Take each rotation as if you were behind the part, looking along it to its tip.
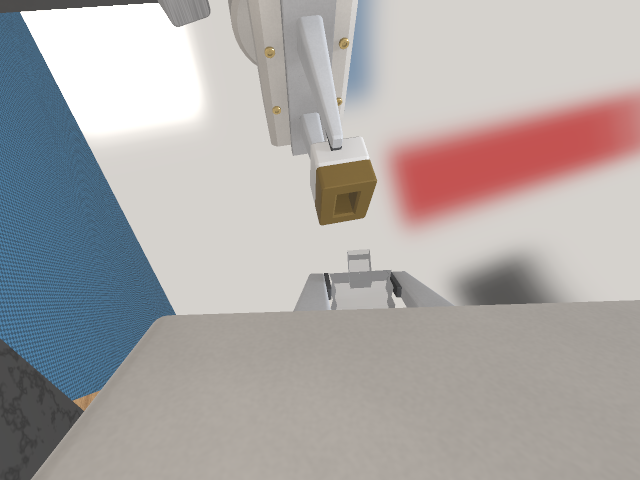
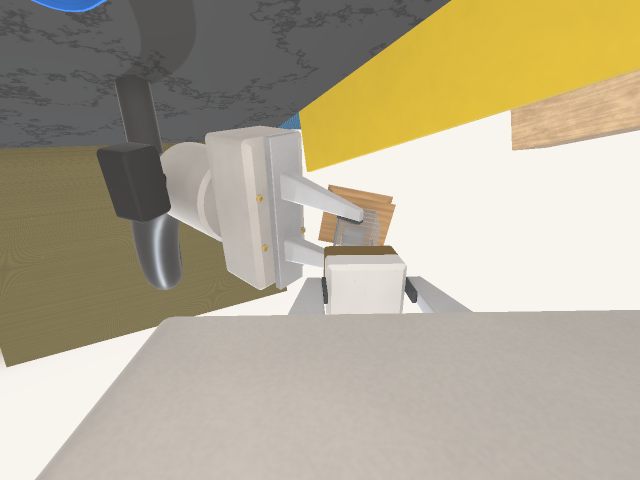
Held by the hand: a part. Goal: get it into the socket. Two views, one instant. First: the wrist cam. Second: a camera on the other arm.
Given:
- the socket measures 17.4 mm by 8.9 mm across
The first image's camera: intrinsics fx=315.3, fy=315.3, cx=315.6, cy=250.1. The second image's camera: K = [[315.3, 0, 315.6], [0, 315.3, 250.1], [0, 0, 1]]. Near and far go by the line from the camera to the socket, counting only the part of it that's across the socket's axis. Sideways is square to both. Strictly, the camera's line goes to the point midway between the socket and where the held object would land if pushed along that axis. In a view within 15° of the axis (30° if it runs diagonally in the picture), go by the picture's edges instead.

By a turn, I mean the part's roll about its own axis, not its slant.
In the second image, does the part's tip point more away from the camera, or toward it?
Toward
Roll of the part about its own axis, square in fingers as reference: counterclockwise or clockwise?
Counterclockwise
